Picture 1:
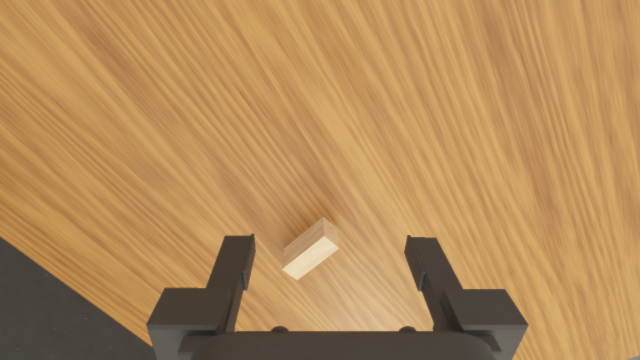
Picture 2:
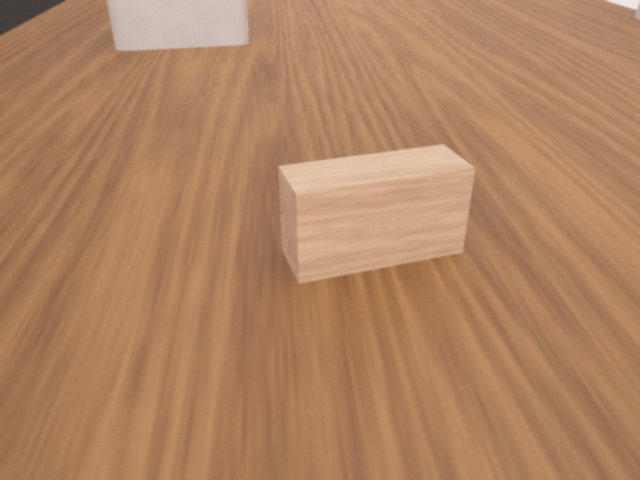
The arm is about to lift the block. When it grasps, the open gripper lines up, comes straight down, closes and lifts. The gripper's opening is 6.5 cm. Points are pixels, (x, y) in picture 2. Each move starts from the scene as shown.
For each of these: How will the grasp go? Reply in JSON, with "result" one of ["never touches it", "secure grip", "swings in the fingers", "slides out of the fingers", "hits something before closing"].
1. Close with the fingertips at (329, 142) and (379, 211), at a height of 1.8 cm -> {"result": "hits something before closing"}
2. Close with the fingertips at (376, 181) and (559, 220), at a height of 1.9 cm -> {"result": "slides out of the fingers"}
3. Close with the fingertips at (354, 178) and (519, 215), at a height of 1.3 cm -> {"result": "slides out of the fingers"}
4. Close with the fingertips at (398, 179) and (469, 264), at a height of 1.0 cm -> {"result": "secure grip"}
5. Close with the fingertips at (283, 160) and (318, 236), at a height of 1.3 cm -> {"result": "hits something before closing"}
